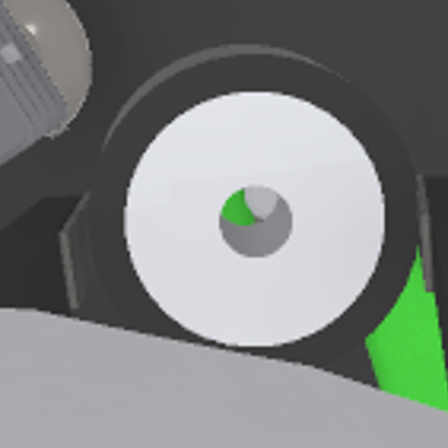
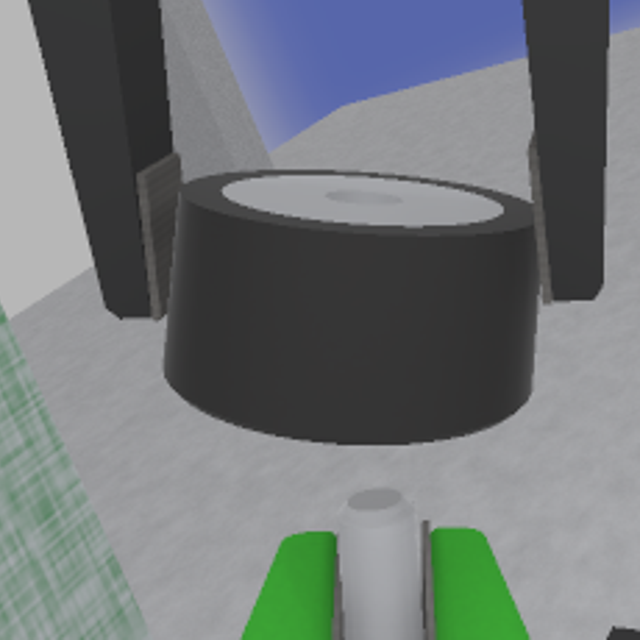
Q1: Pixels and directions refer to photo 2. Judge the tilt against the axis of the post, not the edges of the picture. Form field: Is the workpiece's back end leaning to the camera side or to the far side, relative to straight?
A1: The back end leans 3° to the camera side.

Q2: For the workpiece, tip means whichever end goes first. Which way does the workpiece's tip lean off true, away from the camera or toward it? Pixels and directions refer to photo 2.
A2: Away

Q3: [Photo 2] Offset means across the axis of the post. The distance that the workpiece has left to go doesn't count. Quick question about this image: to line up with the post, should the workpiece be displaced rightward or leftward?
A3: It should be displaced rightward.

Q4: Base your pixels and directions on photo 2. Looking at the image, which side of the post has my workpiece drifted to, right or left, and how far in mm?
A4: Left, 1.8 mm

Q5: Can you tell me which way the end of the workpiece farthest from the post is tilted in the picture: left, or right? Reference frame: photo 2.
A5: Right

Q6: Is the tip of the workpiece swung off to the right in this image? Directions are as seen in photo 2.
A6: No.

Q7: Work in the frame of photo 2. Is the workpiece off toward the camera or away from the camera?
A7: away from the camera

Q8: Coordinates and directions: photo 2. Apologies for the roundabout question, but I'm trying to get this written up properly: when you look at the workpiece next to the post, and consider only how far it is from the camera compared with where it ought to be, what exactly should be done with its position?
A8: Move it closer to the camera
